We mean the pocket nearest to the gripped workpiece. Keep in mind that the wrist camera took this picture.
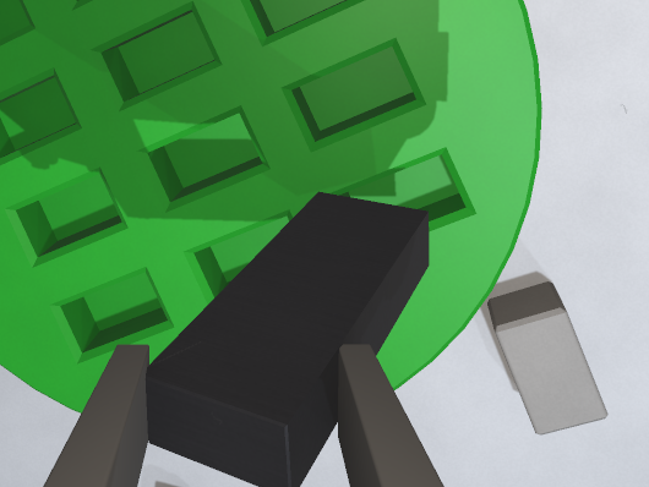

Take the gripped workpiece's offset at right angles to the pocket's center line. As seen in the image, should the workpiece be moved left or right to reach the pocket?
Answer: Right

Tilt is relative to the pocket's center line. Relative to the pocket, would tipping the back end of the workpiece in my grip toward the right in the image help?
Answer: Yes

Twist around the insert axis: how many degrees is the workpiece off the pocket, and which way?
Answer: 25°, clockwise

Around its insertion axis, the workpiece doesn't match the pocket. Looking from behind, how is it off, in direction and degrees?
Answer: Clockwise by 25°

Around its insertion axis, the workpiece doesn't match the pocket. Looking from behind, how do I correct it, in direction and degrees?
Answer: Counter-clockwise by 25°

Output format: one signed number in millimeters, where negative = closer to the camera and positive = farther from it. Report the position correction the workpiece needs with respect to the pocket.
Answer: -1.5

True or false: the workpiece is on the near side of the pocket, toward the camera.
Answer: False

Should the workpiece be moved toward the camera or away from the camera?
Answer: toward the camera

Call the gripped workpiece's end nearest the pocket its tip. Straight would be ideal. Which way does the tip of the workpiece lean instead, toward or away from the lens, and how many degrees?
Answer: Toward the lens, 11°
